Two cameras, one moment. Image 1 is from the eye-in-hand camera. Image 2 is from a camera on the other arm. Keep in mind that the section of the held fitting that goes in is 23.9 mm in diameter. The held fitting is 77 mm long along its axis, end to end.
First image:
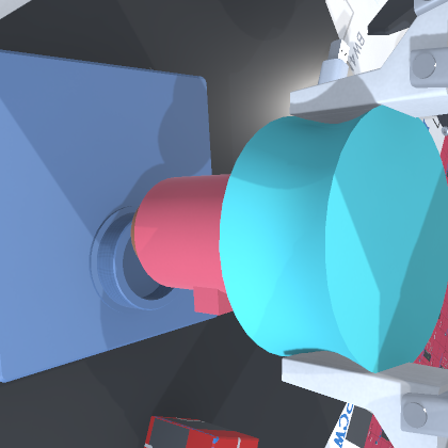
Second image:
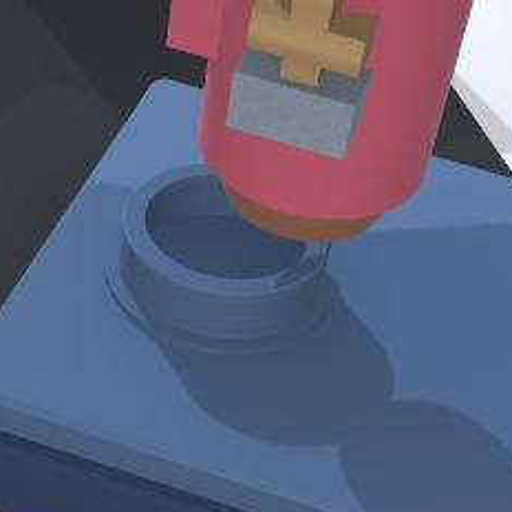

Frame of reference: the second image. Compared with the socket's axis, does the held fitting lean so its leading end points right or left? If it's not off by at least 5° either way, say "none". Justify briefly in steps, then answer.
Leading end at [303, 191]
20 mm back along its center line: [329, 66]
If it were straight, that would be at [329, 66]
The difference has a component of 0.0 px left
At about 7.6 px/mm, that's 0.0 / 7.6 = 0.0 mm
Its tail end leans asin(0.0 / 20) = 0° that way
So: none
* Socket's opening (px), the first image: [154, 261]
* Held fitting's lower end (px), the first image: [161, 231]
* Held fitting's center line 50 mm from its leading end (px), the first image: [297, 236]
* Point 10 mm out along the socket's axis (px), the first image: [176, 262]
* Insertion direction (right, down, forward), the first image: [-0.78, -0.01, 0.63]
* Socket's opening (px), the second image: [227, 224]
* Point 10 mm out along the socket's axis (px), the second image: [236, 167]
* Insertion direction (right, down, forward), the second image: [-0.11, 0.65, 0.75]
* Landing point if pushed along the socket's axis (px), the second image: [295, 232]
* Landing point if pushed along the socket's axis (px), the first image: [145, 231]
